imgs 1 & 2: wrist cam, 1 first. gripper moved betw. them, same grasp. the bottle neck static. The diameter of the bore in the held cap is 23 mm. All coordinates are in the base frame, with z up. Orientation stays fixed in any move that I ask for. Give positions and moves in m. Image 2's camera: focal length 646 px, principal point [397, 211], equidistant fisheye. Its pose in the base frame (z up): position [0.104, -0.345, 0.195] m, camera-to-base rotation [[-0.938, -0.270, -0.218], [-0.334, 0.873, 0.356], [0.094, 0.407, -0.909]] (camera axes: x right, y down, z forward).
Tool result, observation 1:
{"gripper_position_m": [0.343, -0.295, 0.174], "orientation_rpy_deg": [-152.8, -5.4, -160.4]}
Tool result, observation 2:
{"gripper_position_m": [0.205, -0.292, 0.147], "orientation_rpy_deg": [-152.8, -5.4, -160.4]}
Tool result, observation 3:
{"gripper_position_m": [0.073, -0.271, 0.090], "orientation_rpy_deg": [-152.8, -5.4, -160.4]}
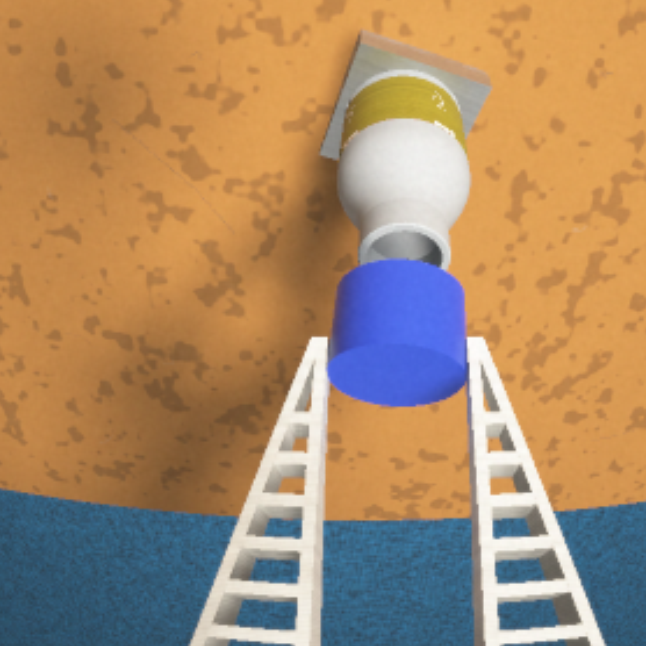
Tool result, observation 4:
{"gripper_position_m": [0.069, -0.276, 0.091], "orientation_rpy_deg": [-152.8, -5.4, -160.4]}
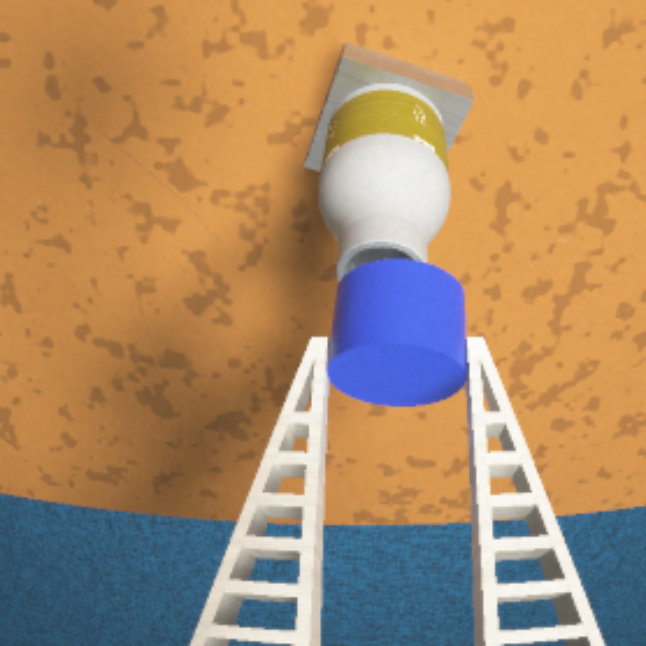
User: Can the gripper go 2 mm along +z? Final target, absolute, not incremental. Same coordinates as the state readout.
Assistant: [0.069, -0.276, 0.093]
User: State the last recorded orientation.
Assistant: [-152.8, -5.4, -160.4]
